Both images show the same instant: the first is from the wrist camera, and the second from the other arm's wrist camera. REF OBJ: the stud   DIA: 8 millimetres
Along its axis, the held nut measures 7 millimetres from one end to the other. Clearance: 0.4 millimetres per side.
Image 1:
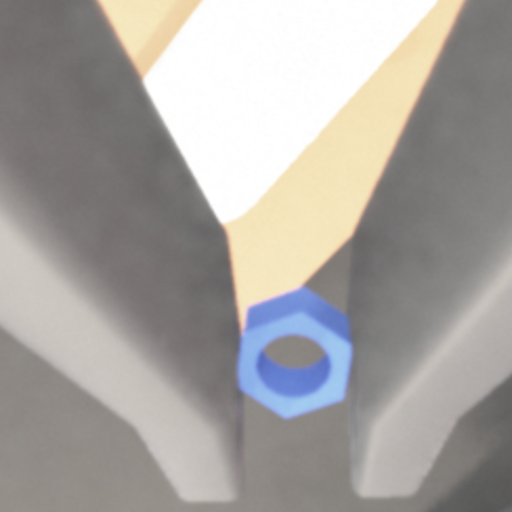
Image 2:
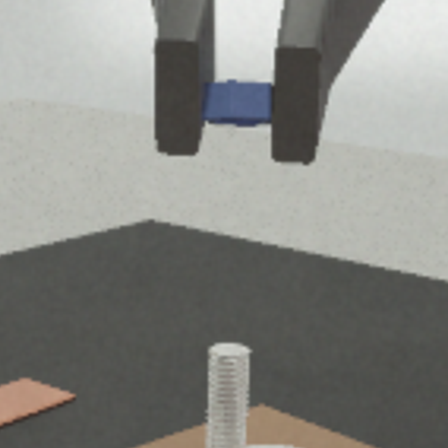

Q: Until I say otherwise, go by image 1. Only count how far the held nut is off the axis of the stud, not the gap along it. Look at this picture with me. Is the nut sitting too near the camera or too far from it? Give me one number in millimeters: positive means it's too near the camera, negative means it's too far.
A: -0.9 mm
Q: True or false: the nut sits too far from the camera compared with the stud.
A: True
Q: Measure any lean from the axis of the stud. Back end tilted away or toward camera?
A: toward
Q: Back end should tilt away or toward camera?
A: away
